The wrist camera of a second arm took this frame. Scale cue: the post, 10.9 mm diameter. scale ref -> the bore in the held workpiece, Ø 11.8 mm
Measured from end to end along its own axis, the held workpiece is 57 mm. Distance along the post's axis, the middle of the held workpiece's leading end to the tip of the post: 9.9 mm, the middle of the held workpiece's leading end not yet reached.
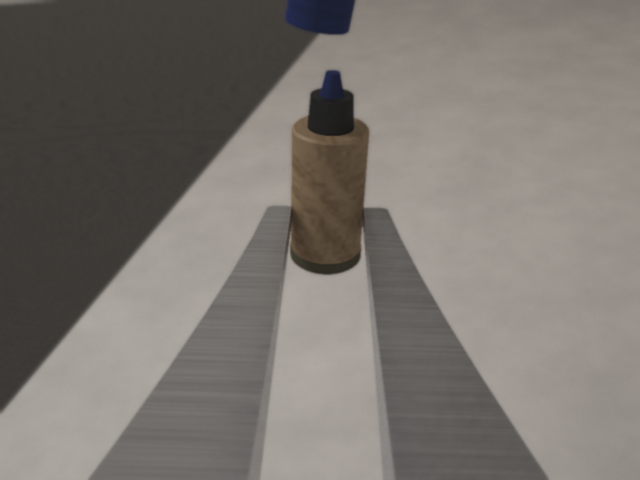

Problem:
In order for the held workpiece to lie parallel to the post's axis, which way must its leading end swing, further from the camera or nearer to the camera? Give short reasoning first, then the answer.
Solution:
If it were straight, the held workpiece would be seen about 76° from end-on
It's seen about 78° from end-on
Its tail end leans 78 - 76 = 2° further from the camera, so its leading end points nearer to the camera
=> Further
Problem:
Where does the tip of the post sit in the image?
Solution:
[332, 72]
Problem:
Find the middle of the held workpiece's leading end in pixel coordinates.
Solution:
[317, 25]
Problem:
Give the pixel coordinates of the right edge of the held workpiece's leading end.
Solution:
[349, 31]
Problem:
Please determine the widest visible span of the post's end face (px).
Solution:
15
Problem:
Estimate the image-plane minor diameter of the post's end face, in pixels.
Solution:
5
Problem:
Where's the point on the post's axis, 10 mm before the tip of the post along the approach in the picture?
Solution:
[334, 25]
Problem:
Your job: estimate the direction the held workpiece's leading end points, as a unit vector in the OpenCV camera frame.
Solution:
[-0.18, 0.84, 0.51]
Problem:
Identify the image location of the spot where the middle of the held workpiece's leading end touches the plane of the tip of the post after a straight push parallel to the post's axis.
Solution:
[315, 71]
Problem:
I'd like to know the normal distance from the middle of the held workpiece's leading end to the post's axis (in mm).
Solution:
3.8
